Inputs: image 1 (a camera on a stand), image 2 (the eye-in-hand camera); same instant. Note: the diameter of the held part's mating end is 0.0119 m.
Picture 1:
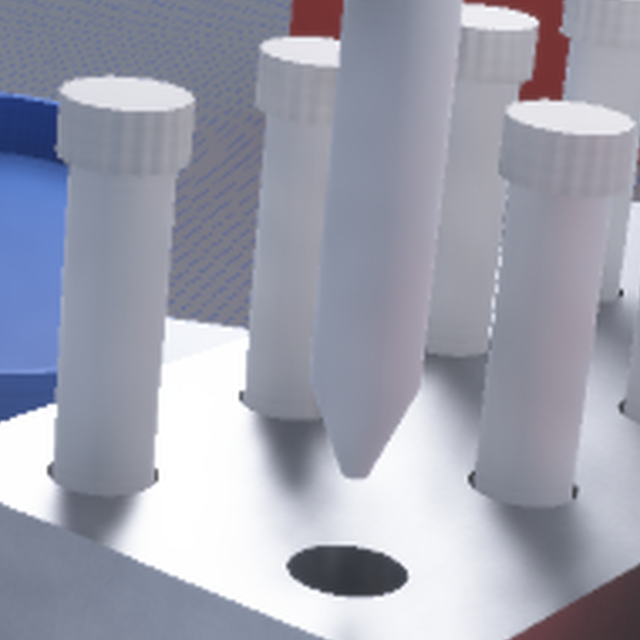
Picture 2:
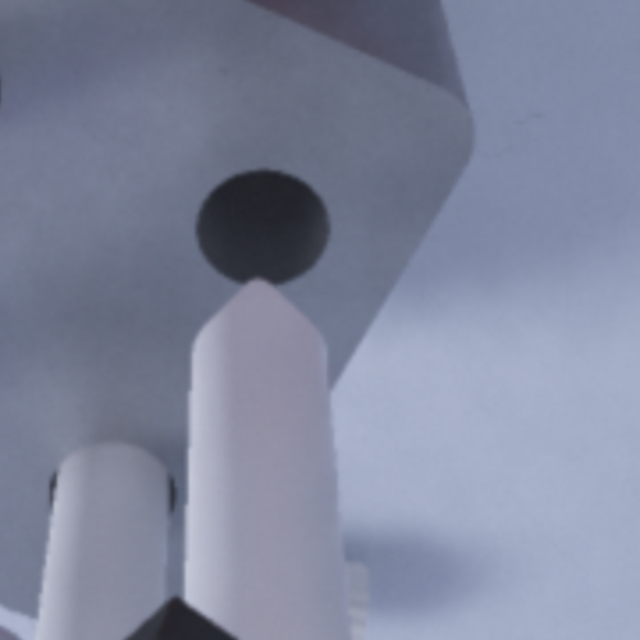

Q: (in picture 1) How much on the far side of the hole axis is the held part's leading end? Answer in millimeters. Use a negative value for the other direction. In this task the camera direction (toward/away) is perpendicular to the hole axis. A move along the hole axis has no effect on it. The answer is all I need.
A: +0.7
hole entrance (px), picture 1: (347, 570)
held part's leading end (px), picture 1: (355, 474)
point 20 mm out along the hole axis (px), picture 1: (365, 399)
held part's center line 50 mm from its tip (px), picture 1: (402, 16)
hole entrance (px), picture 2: (263, 228)
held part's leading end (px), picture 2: (257, 293)
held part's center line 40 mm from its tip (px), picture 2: (265, 591)
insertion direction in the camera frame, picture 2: [-0.03, -0.36, 0.93]
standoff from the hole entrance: 11.0 mm
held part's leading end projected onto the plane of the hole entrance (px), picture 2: (256, 232)
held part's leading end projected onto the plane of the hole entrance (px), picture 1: (345, 567)
